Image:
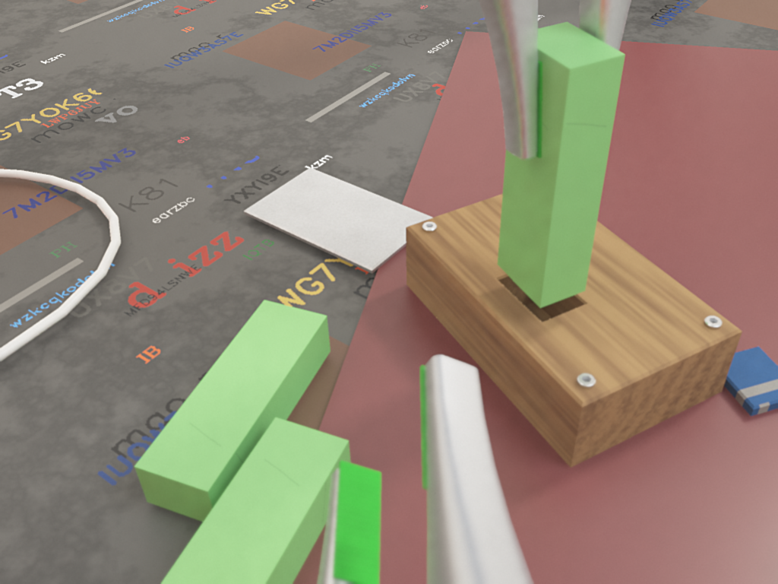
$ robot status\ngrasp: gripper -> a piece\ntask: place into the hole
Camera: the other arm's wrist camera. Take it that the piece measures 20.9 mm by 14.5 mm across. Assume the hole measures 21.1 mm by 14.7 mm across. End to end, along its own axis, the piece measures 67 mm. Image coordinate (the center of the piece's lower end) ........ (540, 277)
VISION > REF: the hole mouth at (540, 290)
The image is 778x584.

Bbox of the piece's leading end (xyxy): [497, 249, 585, 307]
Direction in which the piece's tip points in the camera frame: [0.03, 0.76, 0.64]
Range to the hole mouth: 23.6 cm
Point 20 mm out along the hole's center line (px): (547, 233)
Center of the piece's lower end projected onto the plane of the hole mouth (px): (537, 299)
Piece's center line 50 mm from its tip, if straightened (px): (560, 112)
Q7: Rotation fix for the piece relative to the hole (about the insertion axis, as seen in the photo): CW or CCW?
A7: CCW
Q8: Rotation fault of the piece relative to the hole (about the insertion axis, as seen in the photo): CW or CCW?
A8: CW
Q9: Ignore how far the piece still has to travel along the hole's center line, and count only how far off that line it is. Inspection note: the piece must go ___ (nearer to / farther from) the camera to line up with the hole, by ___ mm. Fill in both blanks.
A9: Farther from, 4.0 mm
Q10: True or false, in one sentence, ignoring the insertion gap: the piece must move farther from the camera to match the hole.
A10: True, it must move farther from the camera.
